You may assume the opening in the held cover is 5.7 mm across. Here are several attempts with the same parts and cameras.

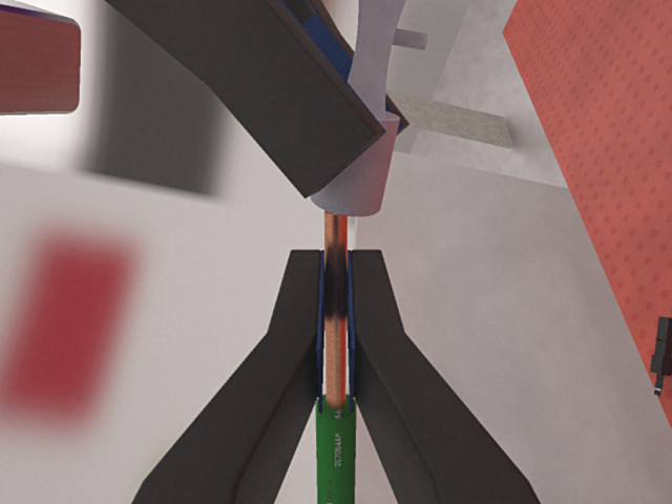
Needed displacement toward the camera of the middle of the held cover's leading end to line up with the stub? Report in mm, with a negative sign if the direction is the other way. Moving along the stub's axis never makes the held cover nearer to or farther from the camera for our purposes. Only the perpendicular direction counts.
-1.5

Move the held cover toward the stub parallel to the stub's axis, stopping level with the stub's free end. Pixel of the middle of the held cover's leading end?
(345, 213)

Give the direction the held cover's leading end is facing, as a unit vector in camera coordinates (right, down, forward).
[-0.15, 0.88, 0.45]

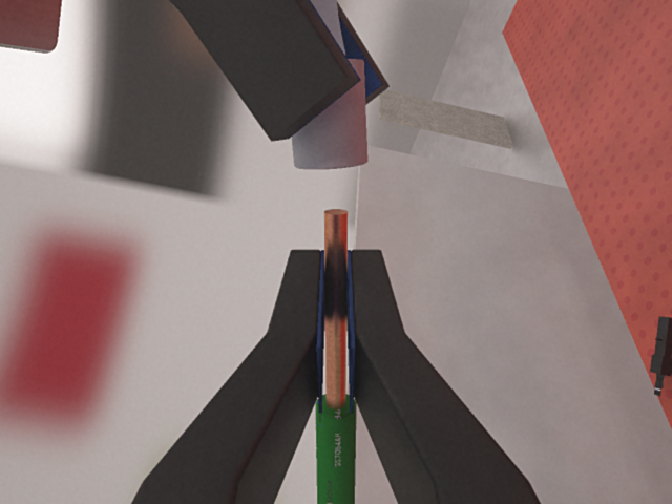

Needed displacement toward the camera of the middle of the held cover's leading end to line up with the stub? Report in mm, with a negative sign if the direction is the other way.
-2.4

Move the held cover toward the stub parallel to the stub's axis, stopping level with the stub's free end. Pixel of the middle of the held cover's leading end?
(331, 214)

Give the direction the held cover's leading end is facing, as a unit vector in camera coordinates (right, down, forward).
[0.06, 0.95, 0.32]

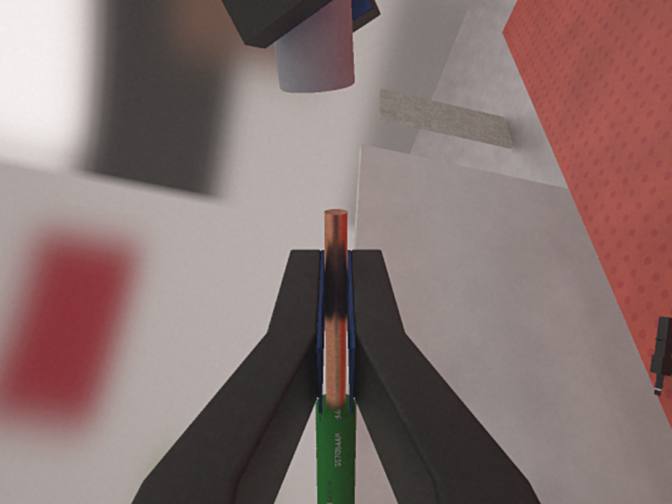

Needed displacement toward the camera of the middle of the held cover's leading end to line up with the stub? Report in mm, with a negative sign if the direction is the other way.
+1.4

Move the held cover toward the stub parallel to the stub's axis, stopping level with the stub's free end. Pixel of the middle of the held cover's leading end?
(319, 210)

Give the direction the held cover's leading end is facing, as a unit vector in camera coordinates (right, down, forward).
[0.07, 0.87, 0.49]

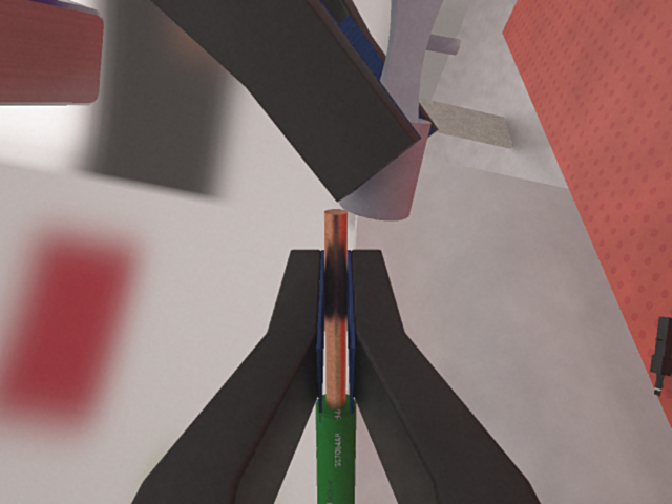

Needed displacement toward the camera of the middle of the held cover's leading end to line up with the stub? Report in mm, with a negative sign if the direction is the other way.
-2.5

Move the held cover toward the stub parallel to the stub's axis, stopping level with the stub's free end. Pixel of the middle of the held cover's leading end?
(373, 215)

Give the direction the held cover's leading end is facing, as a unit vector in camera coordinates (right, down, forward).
[-0.16, 0.91, 0.38]

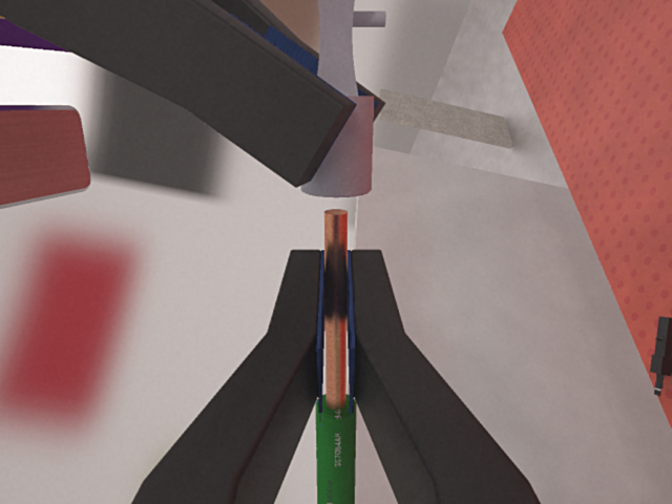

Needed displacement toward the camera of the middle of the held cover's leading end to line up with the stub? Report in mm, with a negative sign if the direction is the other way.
+0.1

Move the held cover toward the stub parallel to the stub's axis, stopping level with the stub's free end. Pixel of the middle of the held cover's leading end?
(336, 211)

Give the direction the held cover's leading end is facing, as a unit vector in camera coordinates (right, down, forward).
[0.00, 0.94, 0.33]

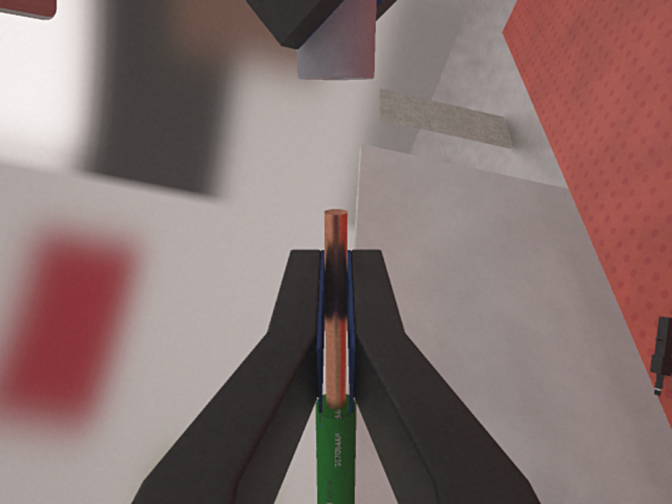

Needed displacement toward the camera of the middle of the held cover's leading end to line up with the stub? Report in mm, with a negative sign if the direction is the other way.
0.0

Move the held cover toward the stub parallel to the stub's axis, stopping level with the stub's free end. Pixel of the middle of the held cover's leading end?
(335, 211)

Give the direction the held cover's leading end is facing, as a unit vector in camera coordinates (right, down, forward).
[0.00, 0.94, 0.33]

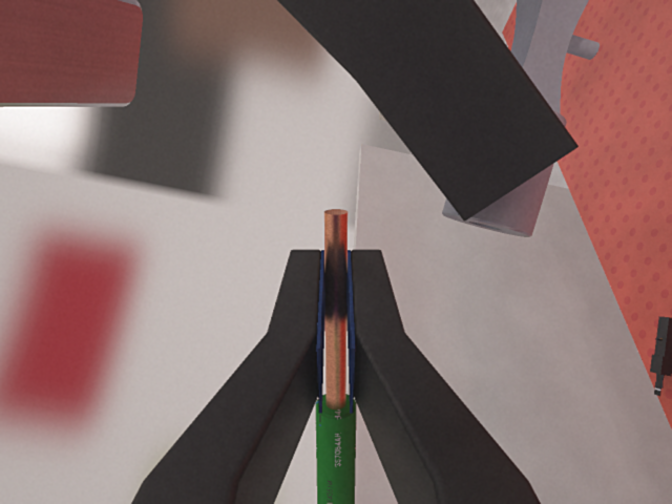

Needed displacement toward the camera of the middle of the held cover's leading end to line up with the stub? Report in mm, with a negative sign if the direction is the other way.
-17.2

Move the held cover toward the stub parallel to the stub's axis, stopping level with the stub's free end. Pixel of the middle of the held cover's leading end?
(483, 241)

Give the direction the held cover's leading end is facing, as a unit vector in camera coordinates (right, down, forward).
[-0.26, 0.96, 0.07]

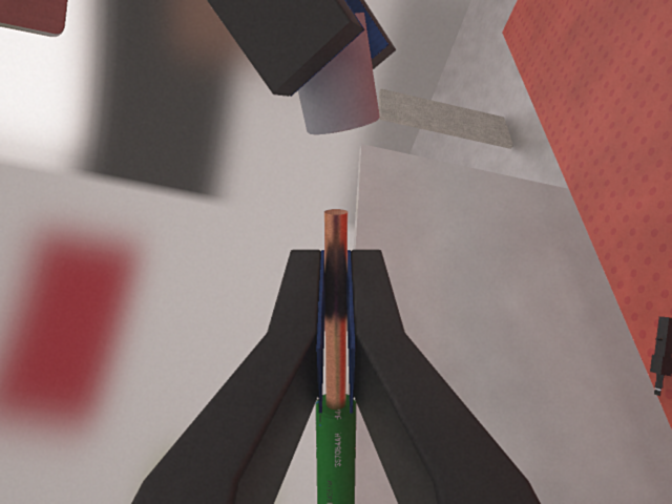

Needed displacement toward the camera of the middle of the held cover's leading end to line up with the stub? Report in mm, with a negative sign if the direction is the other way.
+0.1

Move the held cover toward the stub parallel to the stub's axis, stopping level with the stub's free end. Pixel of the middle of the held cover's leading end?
(342, 211)

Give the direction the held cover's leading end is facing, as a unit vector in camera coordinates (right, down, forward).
[0.20, 0.89, 0.41]
